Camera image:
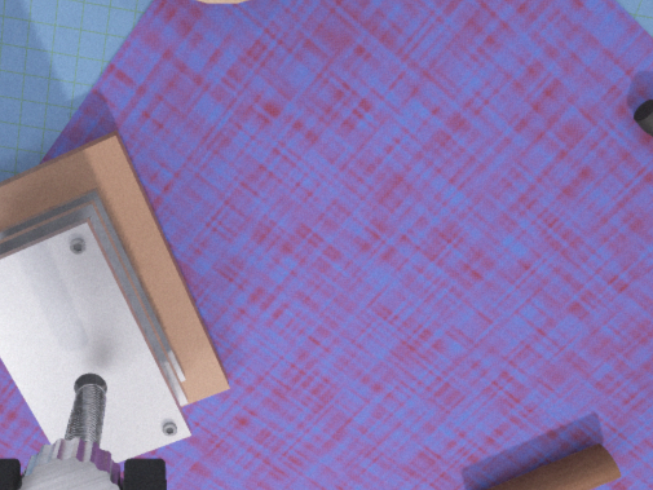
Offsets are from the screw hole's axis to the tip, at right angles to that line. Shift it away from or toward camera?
Away

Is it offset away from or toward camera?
Toward

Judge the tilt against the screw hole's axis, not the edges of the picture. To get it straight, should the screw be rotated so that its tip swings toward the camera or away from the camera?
Toward the camera
